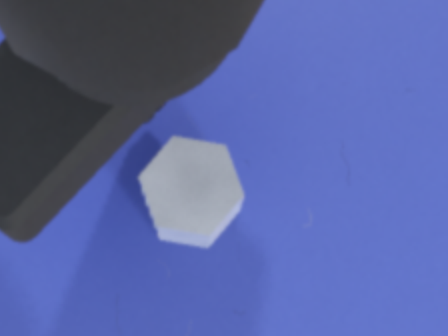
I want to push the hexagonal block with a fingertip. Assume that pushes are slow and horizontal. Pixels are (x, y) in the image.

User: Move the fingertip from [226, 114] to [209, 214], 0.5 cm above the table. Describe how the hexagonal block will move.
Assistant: It slides, and turns clockwise by about 40° (seen from above).

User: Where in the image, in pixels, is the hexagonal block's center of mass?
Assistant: [191, 194]

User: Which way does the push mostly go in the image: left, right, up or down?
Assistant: down
